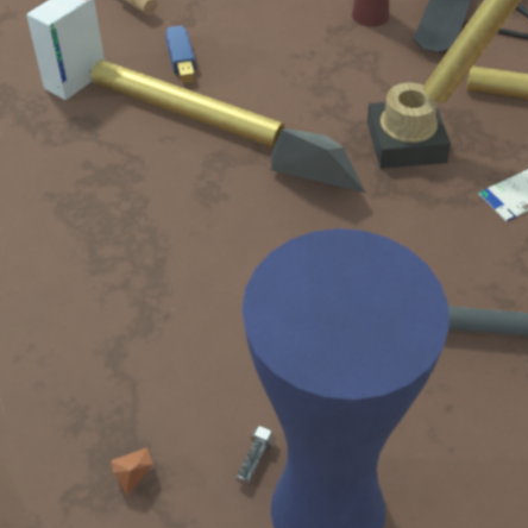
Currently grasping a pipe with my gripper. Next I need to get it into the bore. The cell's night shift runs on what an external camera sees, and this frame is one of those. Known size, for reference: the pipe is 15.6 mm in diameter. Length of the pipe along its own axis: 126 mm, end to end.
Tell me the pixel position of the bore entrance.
(412, 98)
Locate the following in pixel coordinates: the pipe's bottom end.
(434, 94)
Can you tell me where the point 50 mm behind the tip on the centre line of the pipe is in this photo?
(485, 23)
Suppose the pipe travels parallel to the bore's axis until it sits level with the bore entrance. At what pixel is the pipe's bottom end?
(434, 99)
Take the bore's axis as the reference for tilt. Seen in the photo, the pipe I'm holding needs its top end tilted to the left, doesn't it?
Yes
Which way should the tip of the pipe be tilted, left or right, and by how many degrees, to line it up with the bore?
Right, 24 degrees
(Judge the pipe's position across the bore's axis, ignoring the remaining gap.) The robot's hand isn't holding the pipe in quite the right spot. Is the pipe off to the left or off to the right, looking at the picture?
It's off to the right.
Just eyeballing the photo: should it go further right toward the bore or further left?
It should go further left.
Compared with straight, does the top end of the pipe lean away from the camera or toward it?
away
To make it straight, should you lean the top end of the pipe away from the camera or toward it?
toward
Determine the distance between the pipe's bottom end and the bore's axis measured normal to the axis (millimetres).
12.3 mm
